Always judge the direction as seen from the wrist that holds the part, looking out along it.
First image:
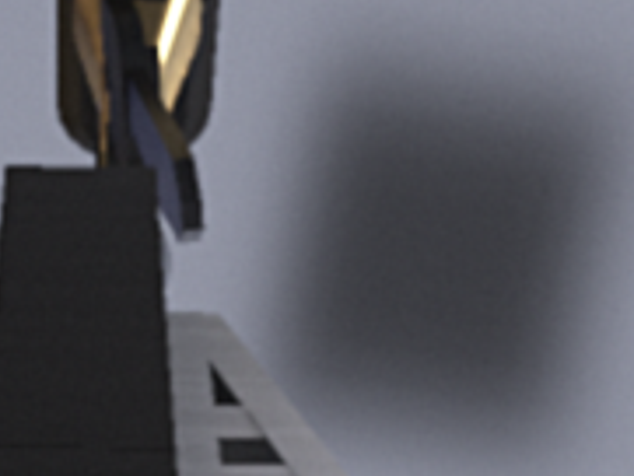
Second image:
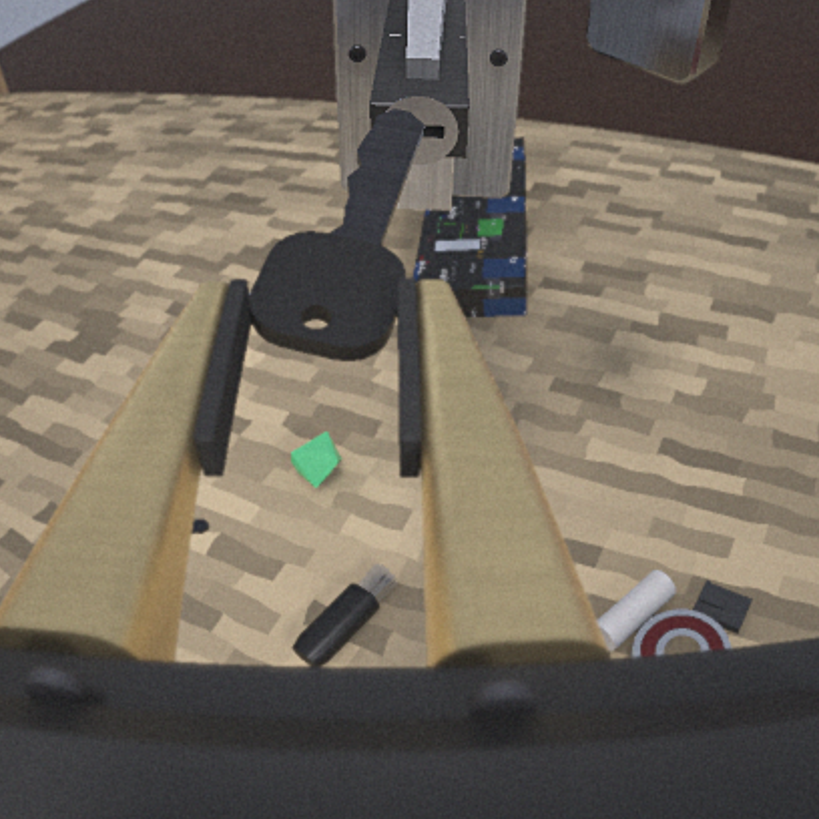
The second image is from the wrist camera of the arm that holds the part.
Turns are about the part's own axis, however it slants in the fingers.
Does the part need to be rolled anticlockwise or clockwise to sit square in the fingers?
Anticlockwise
